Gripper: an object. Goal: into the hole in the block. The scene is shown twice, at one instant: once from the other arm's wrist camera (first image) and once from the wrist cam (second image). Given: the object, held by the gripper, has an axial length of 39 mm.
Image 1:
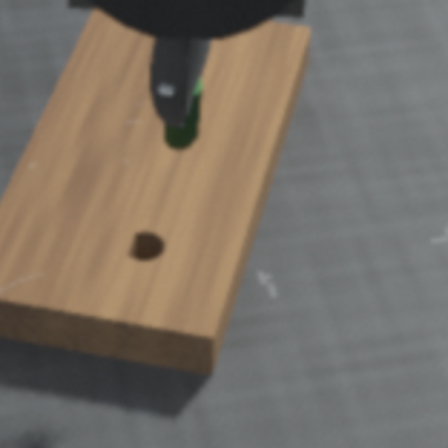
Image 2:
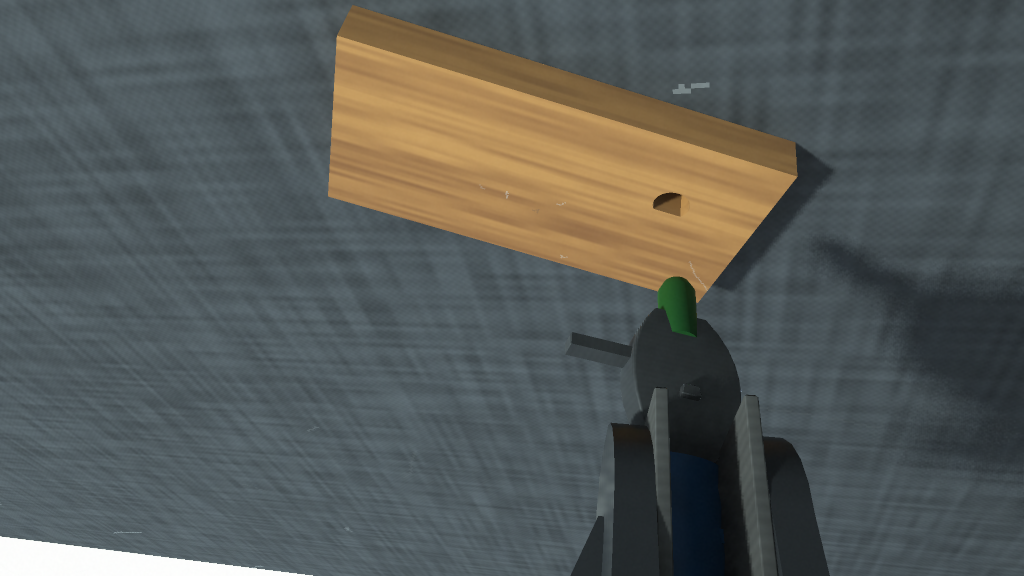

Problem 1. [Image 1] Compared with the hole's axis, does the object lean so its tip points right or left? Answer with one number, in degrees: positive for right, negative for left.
-2
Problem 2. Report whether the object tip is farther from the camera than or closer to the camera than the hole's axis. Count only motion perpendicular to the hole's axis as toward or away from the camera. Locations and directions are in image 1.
closer
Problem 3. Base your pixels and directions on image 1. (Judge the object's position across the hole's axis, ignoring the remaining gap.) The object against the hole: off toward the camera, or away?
toward the camera
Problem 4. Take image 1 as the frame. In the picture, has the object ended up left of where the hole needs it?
No
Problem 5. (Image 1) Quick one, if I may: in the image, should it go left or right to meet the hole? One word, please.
left
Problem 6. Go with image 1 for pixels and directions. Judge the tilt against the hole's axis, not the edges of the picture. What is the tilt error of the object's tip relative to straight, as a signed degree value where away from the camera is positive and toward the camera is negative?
+4°
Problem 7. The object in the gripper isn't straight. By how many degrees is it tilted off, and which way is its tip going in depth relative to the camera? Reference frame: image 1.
4°, tip away from the camera
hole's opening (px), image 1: (144, 246)
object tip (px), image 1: (178, 141)
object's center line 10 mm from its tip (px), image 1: (182, 65)
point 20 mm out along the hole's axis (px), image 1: (140, 98)
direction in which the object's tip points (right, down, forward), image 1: [-0.07, 0.63, 0.77]
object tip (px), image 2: (676, 284)
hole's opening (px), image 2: (671, 205)
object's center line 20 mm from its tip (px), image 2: (682, 450)
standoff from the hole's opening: 15.2 mm
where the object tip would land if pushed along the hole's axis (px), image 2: (681, 185)
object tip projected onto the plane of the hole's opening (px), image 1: (179, 250)
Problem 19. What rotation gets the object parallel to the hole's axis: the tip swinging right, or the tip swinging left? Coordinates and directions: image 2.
right
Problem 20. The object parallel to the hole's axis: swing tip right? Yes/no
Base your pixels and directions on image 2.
yes
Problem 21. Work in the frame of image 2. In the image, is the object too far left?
No
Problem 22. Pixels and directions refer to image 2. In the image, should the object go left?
Yes
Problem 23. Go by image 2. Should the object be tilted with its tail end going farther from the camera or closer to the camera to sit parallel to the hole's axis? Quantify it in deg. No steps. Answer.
2 degrees farther
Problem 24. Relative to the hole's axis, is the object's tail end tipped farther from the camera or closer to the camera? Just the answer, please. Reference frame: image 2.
closer
